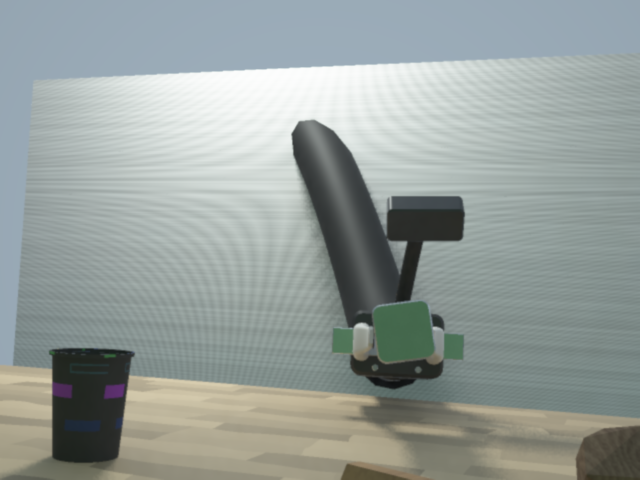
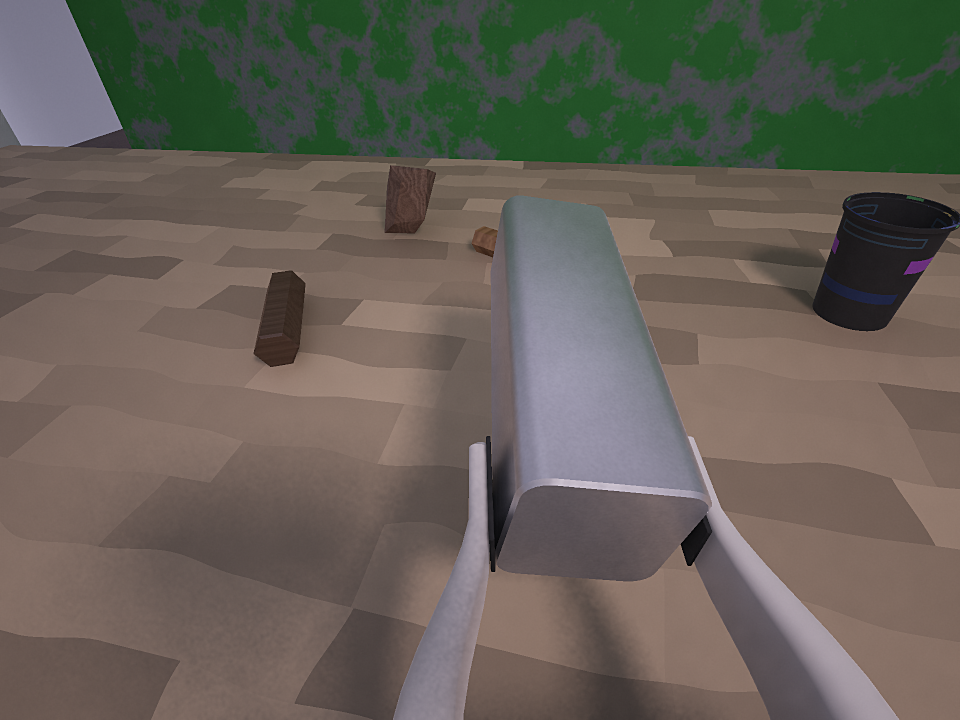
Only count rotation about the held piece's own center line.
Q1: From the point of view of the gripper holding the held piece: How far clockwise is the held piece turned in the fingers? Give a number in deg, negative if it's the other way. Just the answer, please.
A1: 10

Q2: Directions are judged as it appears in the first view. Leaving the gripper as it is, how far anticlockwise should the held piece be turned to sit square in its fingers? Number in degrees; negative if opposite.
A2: -10

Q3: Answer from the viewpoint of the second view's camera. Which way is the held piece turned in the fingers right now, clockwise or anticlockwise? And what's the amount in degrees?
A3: clockwise, 10 degrees

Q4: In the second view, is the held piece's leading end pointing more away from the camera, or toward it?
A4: away

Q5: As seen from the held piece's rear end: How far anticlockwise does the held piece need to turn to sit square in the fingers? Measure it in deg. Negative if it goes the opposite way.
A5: 10
